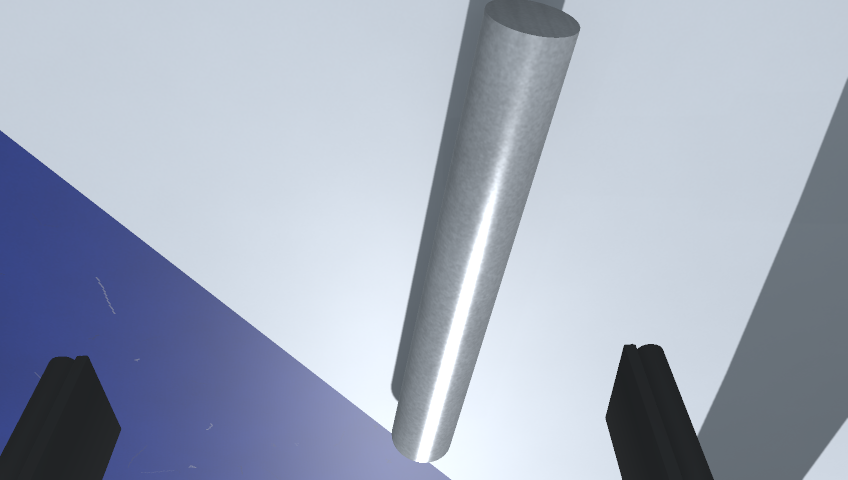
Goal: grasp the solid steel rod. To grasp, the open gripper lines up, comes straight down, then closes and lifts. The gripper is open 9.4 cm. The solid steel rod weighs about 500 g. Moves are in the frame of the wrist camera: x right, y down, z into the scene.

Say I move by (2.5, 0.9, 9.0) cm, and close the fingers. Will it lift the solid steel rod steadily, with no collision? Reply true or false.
false

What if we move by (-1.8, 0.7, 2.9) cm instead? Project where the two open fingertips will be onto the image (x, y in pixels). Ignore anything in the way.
(85, 393) and (500, 384)

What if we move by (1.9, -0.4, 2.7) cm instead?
(248, 346) and (666, 337)

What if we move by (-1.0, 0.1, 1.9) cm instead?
(101, 375) and (544, 366)

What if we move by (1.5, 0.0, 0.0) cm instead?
(188, 392) and (694, 381)

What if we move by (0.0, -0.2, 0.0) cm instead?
(104, 381) and (611, 370)

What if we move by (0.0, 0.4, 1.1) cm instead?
(131, 403) and (598, 392)

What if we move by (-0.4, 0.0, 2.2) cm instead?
(132, 370) and (566, 361)
